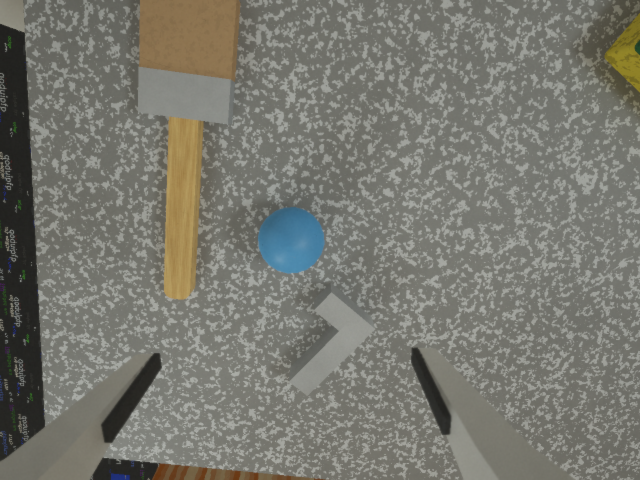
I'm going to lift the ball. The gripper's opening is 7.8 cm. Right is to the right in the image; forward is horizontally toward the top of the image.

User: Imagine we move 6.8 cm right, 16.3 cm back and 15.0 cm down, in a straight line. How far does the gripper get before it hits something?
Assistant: All the way
